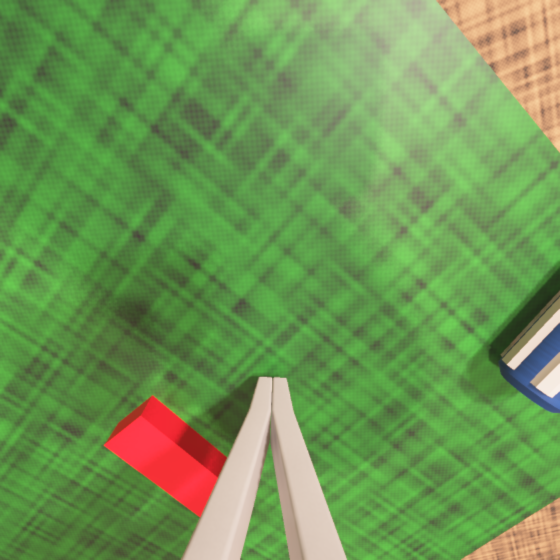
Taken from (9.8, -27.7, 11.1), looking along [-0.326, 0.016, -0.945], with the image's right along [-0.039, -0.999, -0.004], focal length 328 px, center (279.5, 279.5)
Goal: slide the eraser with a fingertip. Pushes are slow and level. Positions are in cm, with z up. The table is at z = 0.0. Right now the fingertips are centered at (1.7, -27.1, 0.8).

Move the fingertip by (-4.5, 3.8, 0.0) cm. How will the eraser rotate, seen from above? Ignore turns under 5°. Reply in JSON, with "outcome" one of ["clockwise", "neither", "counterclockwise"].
{"outcome": "clockwise"}

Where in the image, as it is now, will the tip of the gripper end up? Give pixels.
(187, 484)
